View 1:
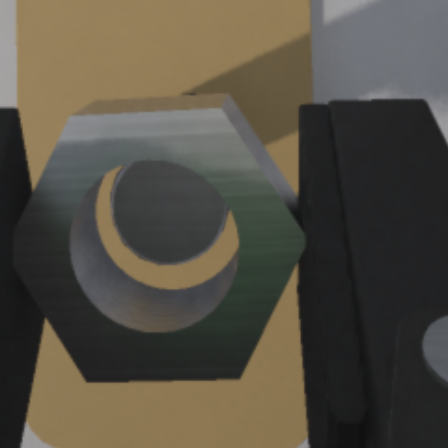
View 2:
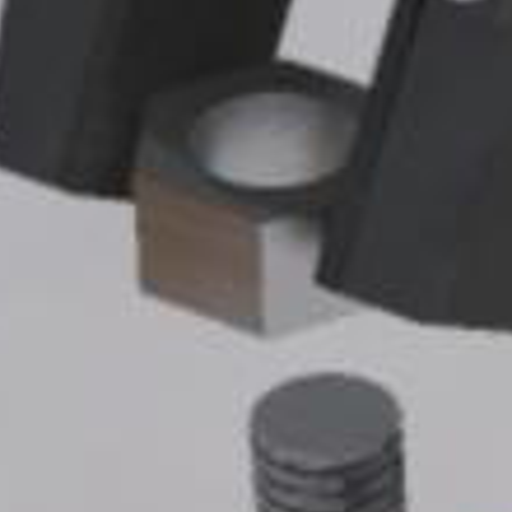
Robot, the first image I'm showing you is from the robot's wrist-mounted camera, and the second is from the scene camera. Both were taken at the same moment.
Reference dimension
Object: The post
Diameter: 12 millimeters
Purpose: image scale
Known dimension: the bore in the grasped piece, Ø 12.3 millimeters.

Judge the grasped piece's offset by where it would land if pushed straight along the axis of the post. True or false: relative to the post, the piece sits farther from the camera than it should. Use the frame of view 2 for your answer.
False
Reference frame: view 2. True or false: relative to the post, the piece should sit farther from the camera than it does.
True
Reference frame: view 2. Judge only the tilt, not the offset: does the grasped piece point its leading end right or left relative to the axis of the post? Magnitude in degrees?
Left, 2°
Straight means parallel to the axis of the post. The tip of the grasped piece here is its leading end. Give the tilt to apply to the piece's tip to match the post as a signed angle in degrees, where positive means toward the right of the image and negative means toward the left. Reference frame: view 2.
+2°
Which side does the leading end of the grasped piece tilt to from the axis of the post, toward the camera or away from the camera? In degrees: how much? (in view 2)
Away, 2°
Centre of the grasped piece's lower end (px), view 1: [169, 213]
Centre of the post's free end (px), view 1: [168, 206]
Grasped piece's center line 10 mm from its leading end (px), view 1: [153, 245]
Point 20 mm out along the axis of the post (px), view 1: [149, 264]
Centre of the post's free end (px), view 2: [325, 413]
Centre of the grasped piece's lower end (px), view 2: [277, 255]
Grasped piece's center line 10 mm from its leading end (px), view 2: [273, 141]
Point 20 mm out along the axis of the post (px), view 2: [311, 189]
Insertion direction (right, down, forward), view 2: [0.05, 0.83, 0.55]
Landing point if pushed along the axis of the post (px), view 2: [288, 426]
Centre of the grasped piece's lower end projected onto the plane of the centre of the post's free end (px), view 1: [181, 177]
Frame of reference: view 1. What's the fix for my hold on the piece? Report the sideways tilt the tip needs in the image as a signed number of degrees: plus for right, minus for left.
-2°
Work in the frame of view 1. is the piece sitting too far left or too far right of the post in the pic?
too far right
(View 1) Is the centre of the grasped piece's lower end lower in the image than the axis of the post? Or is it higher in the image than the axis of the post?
Higher
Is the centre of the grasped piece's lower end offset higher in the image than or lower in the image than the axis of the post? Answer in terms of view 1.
Higher
